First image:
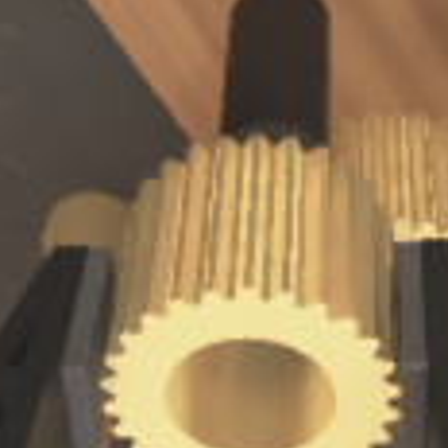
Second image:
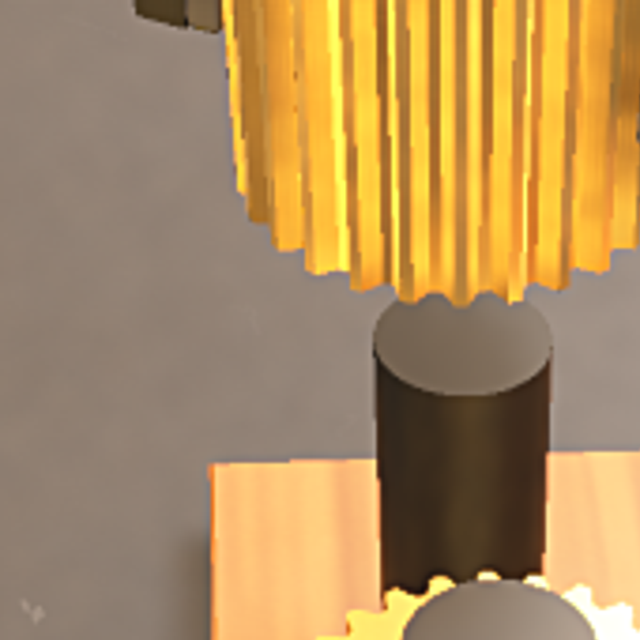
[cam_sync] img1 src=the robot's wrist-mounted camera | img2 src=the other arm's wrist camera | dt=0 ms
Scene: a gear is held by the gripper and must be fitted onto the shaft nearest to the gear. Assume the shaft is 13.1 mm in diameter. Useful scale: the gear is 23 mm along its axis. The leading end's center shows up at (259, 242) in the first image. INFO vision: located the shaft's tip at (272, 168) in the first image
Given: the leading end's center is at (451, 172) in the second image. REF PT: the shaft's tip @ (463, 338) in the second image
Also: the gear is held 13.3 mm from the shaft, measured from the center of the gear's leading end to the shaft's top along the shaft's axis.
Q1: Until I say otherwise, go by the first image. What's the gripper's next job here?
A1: It's lined up and straight, so slide it straight on.
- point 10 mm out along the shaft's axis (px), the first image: (269, 225)
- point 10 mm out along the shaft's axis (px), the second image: (463, 220)
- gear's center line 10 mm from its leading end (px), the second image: (451, 40)
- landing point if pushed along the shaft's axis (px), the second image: (452, 331)
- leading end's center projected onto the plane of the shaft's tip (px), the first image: (263, 166)
